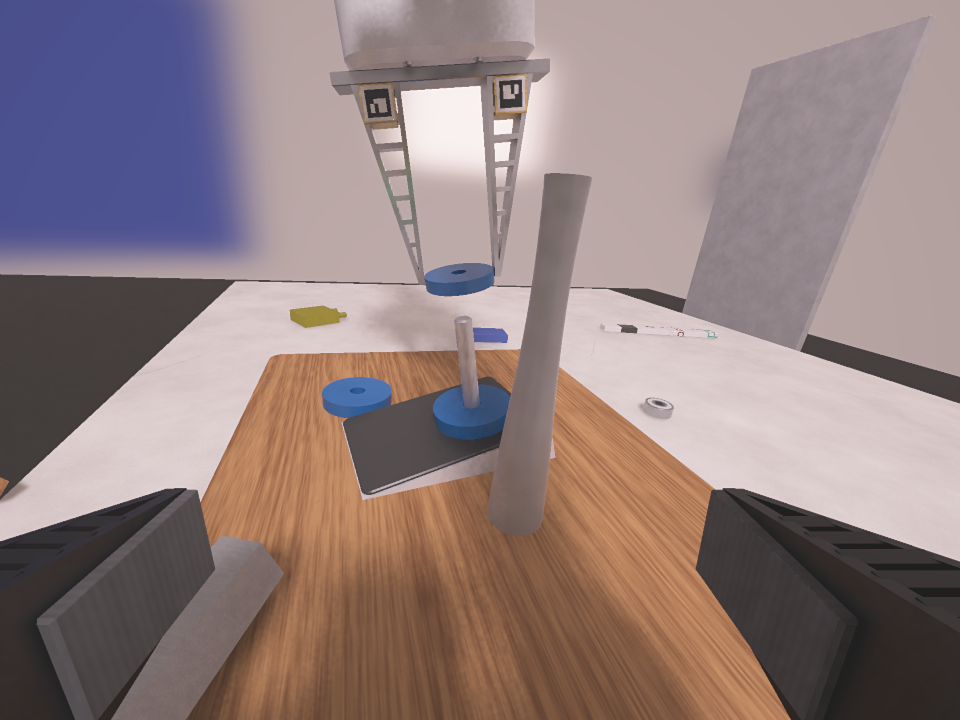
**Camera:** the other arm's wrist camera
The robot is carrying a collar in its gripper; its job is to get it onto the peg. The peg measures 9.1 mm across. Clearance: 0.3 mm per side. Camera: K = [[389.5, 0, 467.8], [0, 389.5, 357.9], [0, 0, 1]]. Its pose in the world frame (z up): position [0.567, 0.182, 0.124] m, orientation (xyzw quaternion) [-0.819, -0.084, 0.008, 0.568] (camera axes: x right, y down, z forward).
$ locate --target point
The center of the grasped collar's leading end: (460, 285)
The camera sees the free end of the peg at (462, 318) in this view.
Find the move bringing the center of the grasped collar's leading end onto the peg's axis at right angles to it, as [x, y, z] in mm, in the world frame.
[11.2, -58.0, -4.3]
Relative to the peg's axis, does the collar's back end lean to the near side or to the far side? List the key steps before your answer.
If it were straight, the collar would be seen about 75° from end-on
It's seen about 73° from end-on
Its back end leans 75 - 73 = 2° to the near side, so its leading end points to the far side
Final answer: near side
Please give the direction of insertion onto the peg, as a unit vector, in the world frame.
[0.16, 0.10, -0.98]
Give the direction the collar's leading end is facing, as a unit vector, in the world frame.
[0.17, 0.14, -0.98]
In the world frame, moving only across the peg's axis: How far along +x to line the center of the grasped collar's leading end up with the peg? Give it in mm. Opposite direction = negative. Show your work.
Move right ≈ -0.5 mm, along [0.97, 0.18, 0.18]
Move to the far side ≈ -59.2 mm, along [-0.20, 0.98, 0.07]
x: -0.5 × 0.97 + -59.2 × -0.2 = 11.4 mm
Final answer: 11.4
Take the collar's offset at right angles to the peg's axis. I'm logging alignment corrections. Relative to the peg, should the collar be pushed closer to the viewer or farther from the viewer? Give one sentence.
It should be pushed closer to the viewer.
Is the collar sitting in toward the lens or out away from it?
out
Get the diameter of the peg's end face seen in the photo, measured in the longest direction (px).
14 px
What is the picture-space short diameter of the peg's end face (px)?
5 px
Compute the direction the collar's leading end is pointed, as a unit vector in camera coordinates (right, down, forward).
[0.11, 0.88, 0.46]
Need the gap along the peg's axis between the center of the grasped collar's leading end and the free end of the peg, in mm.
1.8 mm
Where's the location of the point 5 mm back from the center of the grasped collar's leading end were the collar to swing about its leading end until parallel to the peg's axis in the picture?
(459, 277)
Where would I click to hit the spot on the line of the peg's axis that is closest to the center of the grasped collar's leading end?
(462, 314)
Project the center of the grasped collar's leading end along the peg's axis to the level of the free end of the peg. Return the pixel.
(460, 287)
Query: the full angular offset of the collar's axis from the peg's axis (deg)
2°
